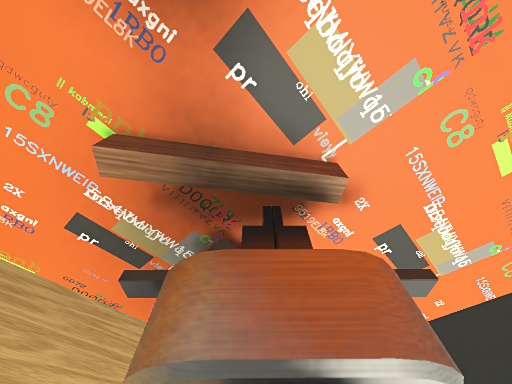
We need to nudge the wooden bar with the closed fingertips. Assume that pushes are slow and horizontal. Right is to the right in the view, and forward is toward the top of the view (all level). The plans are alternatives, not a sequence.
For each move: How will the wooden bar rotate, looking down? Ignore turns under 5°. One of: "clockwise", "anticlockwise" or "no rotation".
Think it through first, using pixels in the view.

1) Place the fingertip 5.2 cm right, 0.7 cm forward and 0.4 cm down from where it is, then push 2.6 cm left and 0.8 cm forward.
Center of mass: (227, 169)
Path: (355, 204) to (314, 193)
The line of the push goes through the center of mass.
That leaves almost no lever to turn it.
Answer: no rotation

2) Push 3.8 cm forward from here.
Center of mass: (227, 169)
Path: (270, 216) to (273, 160)
Looking along the push, its line passes 2.5 cm right of the center of mass.
Pushing on the right turns it counterclockwise.
Answer: anticlockwise

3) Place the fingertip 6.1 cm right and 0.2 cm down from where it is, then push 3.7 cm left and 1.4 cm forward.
Center of mass: (227, 169)
Path: (368, 214) to (311, 196)
The line of the push goes through the center of mass.
That leaves almost no lever to turn it.
Answer: no rotation
